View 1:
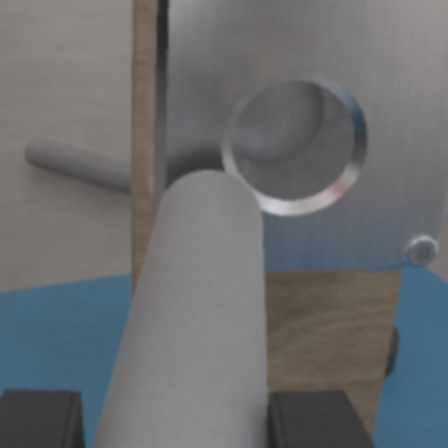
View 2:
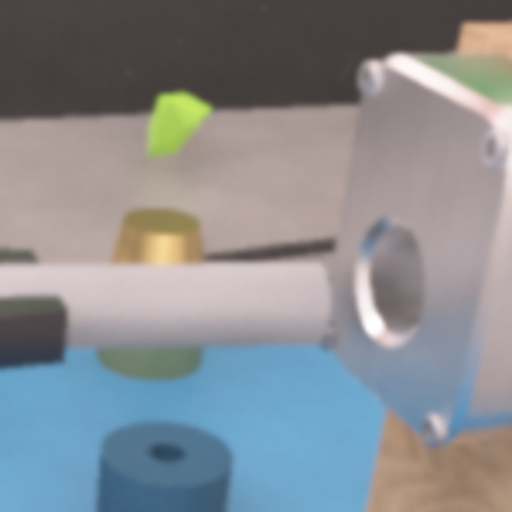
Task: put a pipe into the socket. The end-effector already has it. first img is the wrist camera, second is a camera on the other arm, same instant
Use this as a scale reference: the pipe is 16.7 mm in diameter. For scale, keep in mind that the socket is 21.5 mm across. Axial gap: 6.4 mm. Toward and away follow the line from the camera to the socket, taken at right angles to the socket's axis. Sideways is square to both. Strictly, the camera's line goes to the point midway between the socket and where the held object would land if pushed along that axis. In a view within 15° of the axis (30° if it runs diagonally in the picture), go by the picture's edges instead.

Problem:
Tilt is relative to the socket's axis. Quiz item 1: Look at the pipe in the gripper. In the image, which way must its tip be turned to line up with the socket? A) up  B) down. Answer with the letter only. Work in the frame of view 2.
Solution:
A
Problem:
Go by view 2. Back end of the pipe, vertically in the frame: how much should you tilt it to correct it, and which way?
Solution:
4°, down
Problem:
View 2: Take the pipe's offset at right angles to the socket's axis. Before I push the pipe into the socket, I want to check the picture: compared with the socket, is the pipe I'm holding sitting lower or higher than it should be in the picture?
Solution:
lower
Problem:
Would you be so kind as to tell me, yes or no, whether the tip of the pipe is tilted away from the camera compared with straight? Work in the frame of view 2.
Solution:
No
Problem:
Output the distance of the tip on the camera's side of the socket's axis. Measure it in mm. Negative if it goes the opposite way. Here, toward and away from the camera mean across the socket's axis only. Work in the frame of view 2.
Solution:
-18.0
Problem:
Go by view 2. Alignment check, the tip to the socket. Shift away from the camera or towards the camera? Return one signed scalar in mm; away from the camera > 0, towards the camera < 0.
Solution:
-18.0
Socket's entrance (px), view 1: (296, 145)
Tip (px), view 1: (210, 219)
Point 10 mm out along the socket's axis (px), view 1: (311, 165)
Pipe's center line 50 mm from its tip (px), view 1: (187, 405)
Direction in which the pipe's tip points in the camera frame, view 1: [0.06, -0.41, 0.91]
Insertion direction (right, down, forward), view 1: [-0.12, -0.41, 0.90]
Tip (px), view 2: (316, 303)
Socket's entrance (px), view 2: (389, 282)
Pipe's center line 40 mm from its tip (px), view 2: (126, 306)
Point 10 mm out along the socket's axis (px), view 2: (343, 286)
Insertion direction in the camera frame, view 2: [0.95, -0.13, 0.30]
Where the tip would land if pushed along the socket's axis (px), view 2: (343, 301)
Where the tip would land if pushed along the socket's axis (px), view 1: (205, 204)
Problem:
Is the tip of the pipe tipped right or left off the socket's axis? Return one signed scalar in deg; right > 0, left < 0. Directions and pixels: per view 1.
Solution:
9
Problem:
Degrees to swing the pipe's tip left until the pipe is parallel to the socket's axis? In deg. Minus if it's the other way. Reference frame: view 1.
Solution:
9
